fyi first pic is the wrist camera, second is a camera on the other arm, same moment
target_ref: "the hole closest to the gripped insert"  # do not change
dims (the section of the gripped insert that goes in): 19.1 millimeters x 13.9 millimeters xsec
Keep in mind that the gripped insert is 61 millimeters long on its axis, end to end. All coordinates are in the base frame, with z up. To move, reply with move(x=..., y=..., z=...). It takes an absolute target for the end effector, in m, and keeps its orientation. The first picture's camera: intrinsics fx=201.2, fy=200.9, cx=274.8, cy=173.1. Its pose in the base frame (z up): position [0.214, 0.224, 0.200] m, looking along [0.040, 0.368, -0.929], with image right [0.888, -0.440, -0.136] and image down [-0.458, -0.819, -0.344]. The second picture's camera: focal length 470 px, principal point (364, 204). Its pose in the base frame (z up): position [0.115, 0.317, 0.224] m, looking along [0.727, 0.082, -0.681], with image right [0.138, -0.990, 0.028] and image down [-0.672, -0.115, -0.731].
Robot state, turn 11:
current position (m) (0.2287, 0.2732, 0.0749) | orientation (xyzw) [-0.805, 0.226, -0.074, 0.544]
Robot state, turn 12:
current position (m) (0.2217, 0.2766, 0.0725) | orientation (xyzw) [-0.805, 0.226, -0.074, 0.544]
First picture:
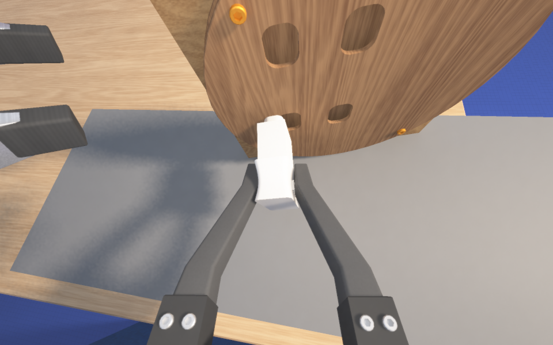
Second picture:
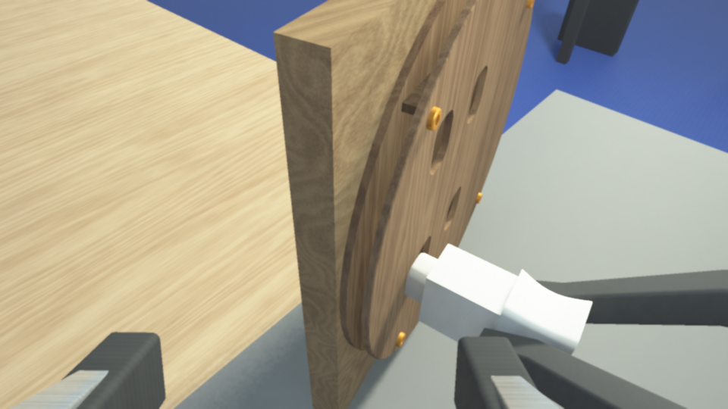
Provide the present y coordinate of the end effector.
0.2766 m
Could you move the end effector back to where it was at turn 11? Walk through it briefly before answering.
Now at (0.2217, 0.2766, 0.0725)
Move by (0.0070, -0.0034, 0.0024)
x: 0.2217 + 0.0070 = 0.2287
y: 0.2766 - 0.0034 = 0.2732
z: 0.0725 + 0.0024 = 0.0749
Answer: move(x=0.2287, y=0.2732, z=0.0749)
